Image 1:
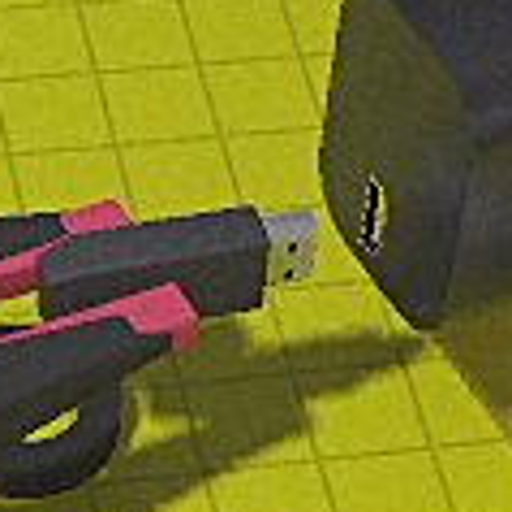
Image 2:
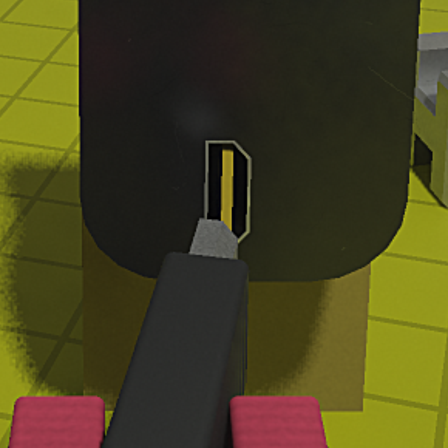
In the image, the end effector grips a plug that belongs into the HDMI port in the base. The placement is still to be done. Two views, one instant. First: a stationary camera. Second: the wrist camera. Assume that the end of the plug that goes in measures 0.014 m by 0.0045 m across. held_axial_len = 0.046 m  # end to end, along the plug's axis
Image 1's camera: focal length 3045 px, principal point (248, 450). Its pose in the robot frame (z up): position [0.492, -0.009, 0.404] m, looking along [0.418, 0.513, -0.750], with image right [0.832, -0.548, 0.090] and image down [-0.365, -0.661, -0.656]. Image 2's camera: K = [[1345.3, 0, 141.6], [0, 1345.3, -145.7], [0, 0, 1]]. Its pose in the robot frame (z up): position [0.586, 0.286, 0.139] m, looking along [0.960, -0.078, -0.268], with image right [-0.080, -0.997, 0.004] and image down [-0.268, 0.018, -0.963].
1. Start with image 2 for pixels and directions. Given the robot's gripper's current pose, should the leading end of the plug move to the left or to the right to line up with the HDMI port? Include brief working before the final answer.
Tip at (218, 271), HDMI port at (227, 195)
Gap along the axis ≈ 10.7 mm
Pushed straight in, it lands at (213, 223)
Its miss has a component of 16.8 px to the left
Scale that way ≈ 7.99 px/mm
Offset = 16.8 / 7.99 = 2.1 mm
Answer: Right
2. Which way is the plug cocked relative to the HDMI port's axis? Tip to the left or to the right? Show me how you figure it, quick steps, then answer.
Tip at (218, 271)
20 mm back along its center line: (189, 381)
If it were straight, that would be at (228, 381)
The difference has a component of 38.7 px to the left
At about 9.63 px/mm, that's 38.7 / 9.63 = 4.0 mm
Its tail end leans asin(4.0 / 20) = 12° that way, so its tip points to the right
Answer: Right
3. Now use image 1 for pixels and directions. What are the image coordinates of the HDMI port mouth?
(374, 219)
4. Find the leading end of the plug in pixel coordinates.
(310, 247)
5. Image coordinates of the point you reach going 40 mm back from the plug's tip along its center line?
(77, 287)
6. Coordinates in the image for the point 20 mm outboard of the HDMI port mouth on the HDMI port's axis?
(269, 253)
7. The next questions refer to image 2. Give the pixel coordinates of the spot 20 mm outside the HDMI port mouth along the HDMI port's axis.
(238, 288)
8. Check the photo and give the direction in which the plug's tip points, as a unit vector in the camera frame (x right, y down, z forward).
[0.20, -0.28, 0.94]
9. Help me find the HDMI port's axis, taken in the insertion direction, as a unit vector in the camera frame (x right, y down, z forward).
[0.00, -0.27, 0.96]
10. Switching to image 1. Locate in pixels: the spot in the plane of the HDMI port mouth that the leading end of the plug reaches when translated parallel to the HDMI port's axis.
(366, 229)
